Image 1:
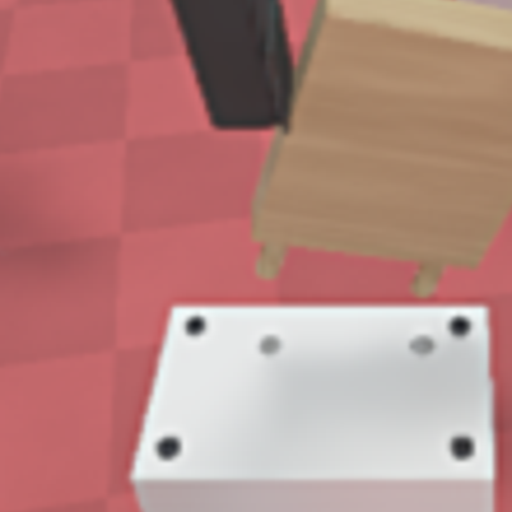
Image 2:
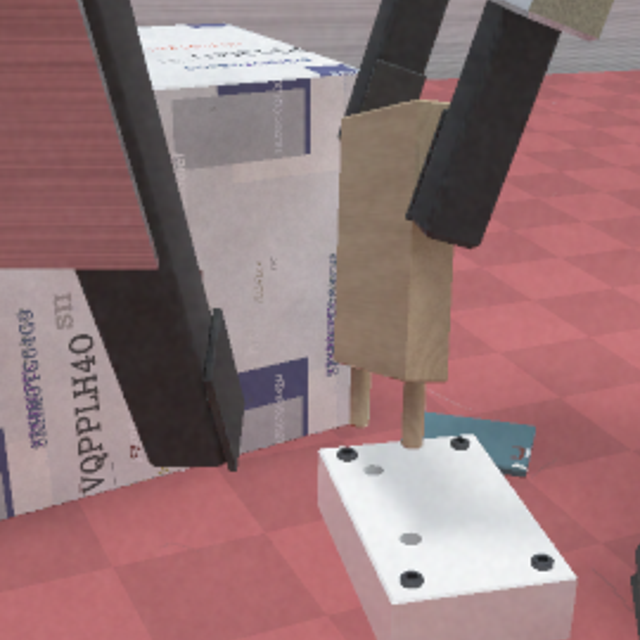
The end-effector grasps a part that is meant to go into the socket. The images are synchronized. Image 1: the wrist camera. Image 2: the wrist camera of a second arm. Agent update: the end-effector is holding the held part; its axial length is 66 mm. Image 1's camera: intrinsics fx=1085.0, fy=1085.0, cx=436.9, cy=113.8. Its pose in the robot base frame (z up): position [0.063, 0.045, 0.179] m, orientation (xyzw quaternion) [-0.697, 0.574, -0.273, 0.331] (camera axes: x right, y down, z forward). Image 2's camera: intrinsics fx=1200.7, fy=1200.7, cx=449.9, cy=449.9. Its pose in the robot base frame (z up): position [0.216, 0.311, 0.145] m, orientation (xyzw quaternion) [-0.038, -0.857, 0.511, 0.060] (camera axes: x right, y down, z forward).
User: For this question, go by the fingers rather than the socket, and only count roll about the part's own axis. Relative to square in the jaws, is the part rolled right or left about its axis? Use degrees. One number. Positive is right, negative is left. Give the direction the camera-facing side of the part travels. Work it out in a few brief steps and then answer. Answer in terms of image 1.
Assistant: Across its tip, its midline runs from (254, 269) to (431, 291)
Square in the fingers, that would run from (255, 262) to (431, 297)
So it's rolled about 5° right
=> 5
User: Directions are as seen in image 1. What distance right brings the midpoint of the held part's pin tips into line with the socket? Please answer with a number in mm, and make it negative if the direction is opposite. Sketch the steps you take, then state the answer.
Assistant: Tip at (345, 280), socket at (346, 345)
Gap along the axis ≈ 16.2 mm
Pushed straight in, it lands at (349, 336)
Its miss has a component of 3.9 px right
Scale that way ≈ 5.16 px/mm
Offset = 3.9 / 5.16 = 0.8 mm
=> -0.8
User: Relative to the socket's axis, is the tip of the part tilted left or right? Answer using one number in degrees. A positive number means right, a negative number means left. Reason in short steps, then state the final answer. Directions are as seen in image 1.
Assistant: Tip at (345, 280)
50 mm back along its center line: (428, 96)
If it were straight, that would be at (328, 64)
The difference has a component of 96.3 px right
At about 6.41 px/mm, that's 96.3 / 6.41 = 15.0 mm
Its tail end leans asin(15.0 / 50) = 17° that way, so its tip points left
=> -17
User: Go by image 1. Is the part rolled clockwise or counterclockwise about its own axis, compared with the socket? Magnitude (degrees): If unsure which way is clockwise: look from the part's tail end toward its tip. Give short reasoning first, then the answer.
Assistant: Across its tip, its midline runs from (254, 269) to (431, 291)
Matched to the socket, that would run from (255, 261) to (431, 298)
So it's rolled about 6° counterclockwise
=> Counterclockwise, 6°
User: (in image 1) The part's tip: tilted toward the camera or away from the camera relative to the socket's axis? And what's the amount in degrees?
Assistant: Away, 8°
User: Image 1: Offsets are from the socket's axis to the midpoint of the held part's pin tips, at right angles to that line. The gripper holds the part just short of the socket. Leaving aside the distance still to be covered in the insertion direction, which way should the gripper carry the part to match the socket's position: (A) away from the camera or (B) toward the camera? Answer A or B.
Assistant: B
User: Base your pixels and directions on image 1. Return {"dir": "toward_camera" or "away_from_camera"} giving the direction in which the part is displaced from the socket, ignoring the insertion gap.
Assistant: {"dir": "away_from_camera"}
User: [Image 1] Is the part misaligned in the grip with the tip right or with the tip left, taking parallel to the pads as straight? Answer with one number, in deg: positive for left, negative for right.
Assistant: 18
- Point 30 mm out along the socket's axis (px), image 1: (337, 236)
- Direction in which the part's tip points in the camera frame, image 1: [-0.31, 0.68, 0.67]
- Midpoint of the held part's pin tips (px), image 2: (384, 436)
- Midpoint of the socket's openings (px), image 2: (390, 503)
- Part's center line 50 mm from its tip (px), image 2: (393, 193)
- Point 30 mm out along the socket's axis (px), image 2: (396, 377)
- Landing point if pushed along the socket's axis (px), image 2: (381, 502)
